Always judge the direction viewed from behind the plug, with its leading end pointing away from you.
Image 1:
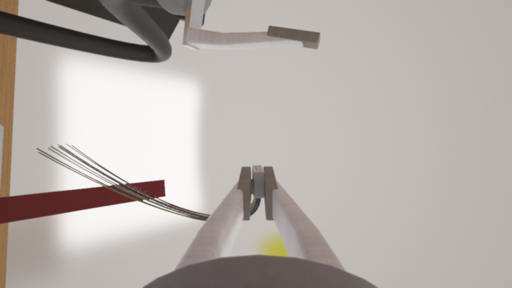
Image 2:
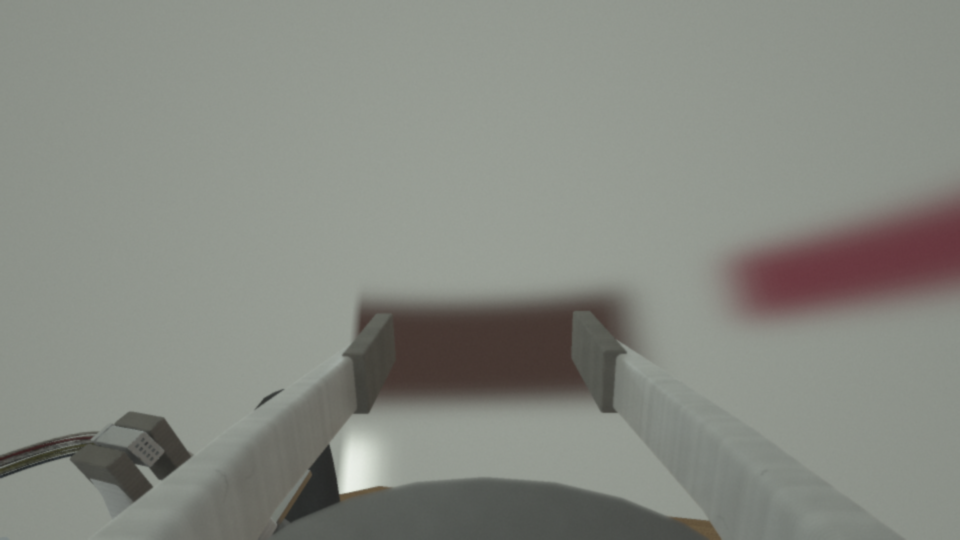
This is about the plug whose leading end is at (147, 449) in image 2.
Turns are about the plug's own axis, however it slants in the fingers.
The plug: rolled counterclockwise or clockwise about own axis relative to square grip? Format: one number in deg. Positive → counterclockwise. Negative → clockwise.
-6

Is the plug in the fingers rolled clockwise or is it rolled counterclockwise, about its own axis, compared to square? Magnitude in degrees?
6 degrees clockwise

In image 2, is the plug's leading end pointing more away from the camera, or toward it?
Toward
